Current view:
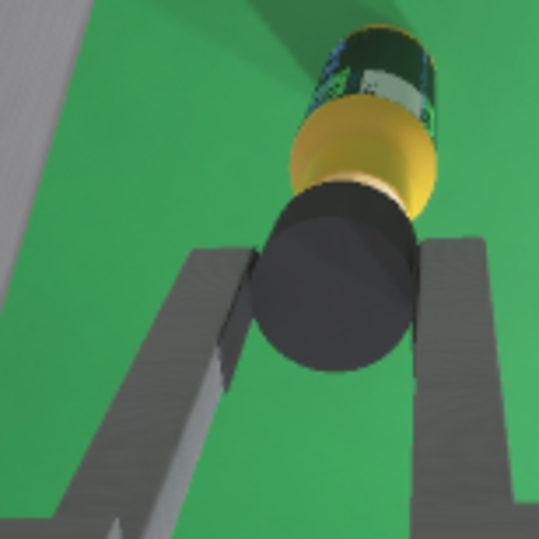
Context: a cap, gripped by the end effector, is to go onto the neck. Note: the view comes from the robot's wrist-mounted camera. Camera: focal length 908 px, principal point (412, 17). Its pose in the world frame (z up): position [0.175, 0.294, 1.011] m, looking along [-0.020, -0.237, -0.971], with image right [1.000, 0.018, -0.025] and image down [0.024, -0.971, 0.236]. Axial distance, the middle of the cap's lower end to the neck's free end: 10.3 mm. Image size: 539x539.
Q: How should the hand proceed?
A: Tilt the cap's rear end 4° away from the viewer, pivoting on its leading end. Then slide it straight on.
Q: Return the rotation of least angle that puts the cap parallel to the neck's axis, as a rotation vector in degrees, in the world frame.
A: [4, 1, 0]
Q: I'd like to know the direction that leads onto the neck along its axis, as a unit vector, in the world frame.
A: [0.00, 0.00, -1.00]
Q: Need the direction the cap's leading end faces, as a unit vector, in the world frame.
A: [0.01, -0.07, -1.00]
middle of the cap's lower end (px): (344, 250)
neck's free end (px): (351, 226)
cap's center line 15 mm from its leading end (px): (335, 285)
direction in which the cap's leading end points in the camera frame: [0.03, -0.16, 0.99]
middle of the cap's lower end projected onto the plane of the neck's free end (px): (349, 226)
